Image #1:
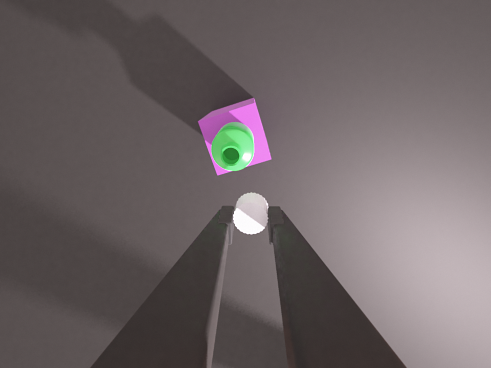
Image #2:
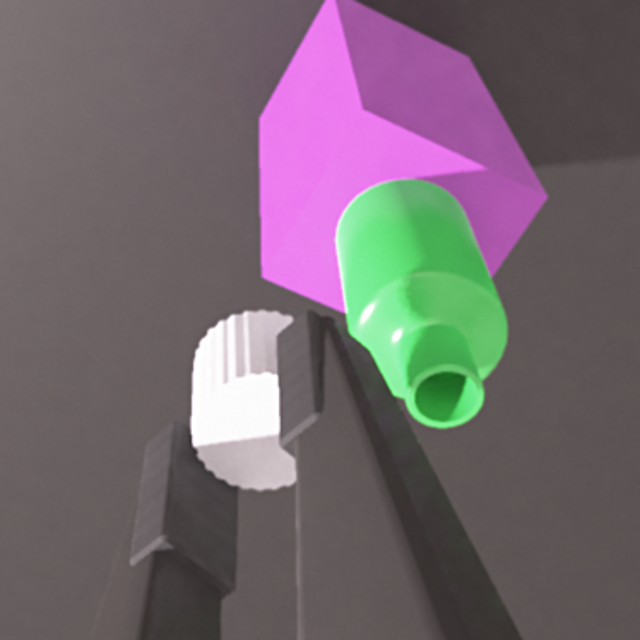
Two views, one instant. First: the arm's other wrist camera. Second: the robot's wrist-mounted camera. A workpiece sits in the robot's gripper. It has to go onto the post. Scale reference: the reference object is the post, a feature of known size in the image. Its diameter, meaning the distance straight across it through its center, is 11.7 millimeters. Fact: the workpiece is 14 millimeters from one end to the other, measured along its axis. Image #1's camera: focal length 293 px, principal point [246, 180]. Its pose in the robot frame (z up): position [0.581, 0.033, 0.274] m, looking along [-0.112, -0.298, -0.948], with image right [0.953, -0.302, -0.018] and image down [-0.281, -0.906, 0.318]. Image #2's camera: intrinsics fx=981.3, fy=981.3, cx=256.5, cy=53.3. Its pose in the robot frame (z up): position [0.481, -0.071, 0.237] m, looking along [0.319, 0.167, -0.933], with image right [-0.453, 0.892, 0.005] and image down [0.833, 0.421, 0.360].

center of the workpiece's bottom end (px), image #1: [252, 207]
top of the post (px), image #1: [230, 156]
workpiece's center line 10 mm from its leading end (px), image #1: [251, 215]
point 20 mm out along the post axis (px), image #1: [228, 165]
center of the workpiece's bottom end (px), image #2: [259, 365]
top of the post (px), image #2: [445, 397]
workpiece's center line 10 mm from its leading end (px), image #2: [262, 413]
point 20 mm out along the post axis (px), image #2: [473, 501]
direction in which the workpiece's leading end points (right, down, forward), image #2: [-0.04, -0.32, 0.95]
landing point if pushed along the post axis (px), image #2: [258, 336]
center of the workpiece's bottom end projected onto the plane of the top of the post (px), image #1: [252, 203]
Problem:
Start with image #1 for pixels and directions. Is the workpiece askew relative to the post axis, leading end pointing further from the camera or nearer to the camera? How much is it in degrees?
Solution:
nearer, 1 deg
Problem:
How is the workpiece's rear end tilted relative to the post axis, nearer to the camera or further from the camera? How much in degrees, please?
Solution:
further, 1 deg
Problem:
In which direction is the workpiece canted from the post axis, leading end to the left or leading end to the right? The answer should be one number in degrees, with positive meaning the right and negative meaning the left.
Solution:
3
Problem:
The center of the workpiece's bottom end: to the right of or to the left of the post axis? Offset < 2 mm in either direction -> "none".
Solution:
right
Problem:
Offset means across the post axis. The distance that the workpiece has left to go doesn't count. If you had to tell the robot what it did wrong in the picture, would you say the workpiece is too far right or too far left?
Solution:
I'd say it's too far right.
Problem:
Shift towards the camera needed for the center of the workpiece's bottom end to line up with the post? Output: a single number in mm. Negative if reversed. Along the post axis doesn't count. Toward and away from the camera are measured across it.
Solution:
26.4
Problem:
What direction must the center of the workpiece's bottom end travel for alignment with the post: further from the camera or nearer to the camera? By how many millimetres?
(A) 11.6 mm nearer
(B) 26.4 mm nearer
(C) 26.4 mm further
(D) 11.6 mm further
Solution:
B
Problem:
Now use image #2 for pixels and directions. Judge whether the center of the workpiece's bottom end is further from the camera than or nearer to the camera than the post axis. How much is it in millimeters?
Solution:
nearer, 15.3 mm
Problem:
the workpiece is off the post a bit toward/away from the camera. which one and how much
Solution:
toward, 15.3 mm
